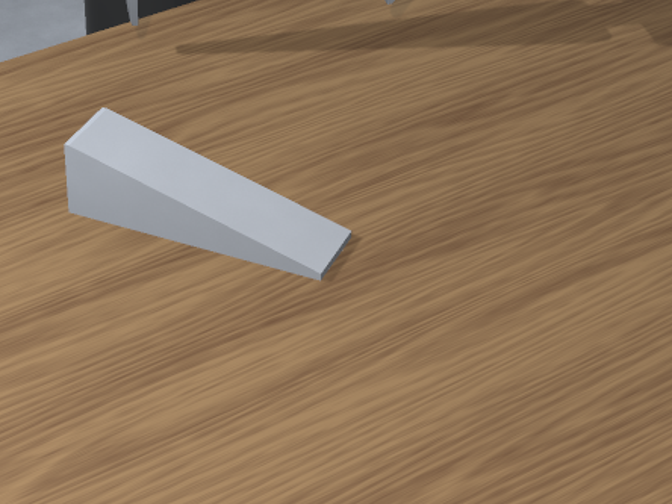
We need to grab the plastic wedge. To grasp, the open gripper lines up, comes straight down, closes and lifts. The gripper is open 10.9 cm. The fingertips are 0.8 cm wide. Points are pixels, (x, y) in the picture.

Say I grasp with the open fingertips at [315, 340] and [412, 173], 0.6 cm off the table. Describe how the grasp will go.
The fingers miss it, and close on air.
